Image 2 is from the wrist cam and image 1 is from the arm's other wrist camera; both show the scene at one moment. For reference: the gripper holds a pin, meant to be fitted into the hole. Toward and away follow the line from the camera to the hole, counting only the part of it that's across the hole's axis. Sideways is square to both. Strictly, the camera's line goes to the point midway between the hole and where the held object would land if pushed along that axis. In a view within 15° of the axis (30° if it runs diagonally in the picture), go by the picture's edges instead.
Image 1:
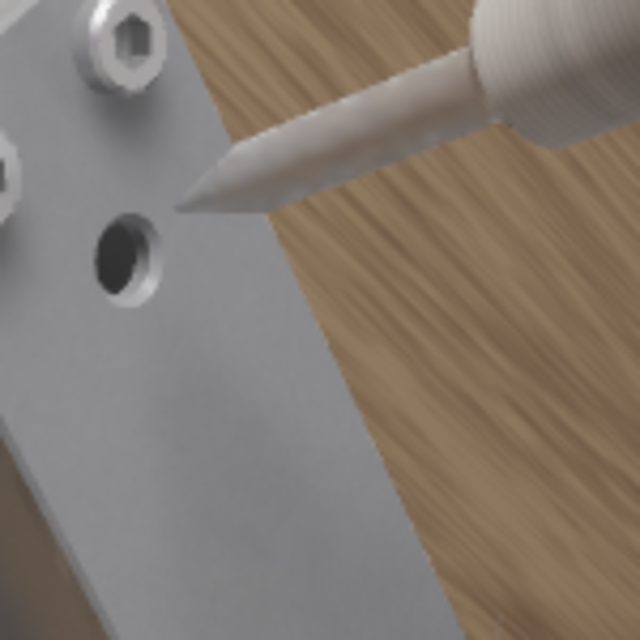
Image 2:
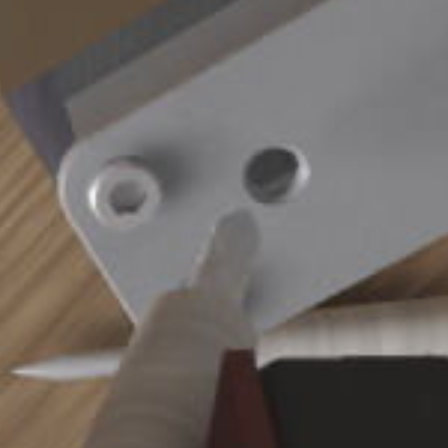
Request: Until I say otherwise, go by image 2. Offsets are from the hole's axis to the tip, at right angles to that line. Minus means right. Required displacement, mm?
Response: -3 mm
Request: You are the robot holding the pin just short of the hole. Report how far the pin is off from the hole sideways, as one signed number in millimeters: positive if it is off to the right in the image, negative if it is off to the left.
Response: -3 mm
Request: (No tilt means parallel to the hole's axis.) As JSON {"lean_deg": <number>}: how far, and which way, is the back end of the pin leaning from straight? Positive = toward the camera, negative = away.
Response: {"lean_deg": 10}
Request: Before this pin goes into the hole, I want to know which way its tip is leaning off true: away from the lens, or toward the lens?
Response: Away from the lens
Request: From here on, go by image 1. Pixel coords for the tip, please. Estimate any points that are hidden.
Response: (177, 208)
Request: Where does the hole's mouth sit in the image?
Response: (129, 260)
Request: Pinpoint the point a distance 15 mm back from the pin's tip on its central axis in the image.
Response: (375, 128)
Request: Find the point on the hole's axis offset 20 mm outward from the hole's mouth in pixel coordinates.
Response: (400, 284)
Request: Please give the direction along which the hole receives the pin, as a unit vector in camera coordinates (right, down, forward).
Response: [-0.59, 0.00, 0.81]
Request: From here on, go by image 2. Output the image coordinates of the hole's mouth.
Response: (275, 175)
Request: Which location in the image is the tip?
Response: (246, 210)
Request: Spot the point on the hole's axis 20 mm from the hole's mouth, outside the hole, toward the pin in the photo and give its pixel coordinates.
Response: (330, 277)
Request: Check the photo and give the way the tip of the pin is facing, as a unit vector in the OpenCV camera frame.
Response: [0.31, -0.47, 0.83]
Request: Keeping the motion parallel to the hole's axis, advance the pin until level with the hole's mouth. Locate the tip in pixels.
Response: (235, 186)
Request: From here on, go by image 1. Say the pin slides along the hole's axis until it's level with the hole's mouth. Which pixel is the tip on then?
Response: (115, 204)
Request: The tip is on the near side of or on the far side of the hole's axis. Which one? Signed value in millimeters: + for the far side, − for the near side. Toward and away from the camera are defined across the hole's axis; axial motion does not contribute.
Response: -1
